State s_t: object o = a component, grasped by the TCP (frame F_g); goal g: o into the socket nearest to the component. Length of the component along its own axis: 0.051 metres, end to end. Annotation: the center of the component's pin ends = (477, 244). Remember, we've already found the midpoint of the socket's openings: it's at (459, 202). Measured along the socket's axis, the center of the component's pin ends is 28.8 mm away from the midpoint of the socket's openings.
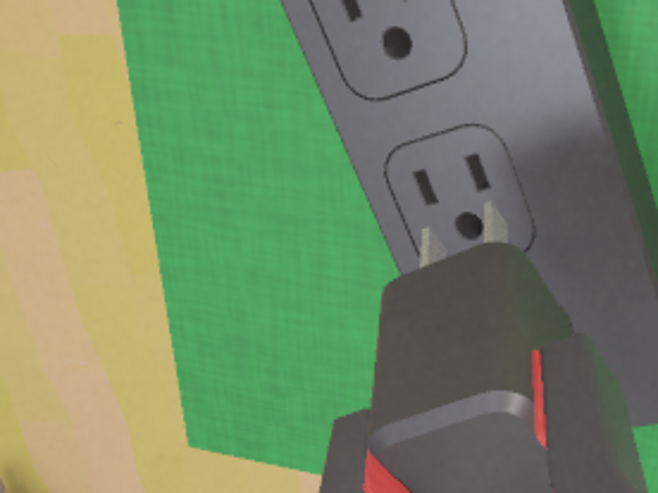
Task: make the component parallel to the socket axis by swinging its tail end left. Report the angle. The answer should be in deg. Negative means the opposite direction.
15.0
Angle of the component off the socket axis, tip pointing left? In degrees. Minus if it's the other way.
15.0
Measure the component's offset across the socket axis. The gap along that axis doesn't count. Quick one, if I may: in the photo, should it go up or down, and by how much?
Down, 4.2 mm
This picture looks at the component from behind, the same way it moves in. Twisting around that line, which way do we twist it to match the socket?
Clockwise.
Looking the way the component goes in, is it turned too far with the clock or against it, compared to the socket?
Against it
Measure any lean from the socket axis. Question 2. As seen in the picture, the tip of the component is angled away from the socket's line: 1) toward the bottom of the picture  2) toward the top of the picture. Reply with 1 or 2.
2
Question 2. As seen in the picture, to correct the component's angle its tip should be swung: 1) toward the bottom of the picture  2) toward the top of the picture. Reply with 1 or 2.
1
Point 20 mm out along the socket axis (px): (430, 238)
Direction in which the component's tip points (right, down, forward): [0.00, -0.73, 0.68]
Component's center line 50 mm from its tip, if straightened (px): (383, 388)
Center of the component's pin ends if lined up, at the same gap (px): (416, 257)
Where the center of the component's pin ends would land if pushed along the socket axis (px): (514, 189)
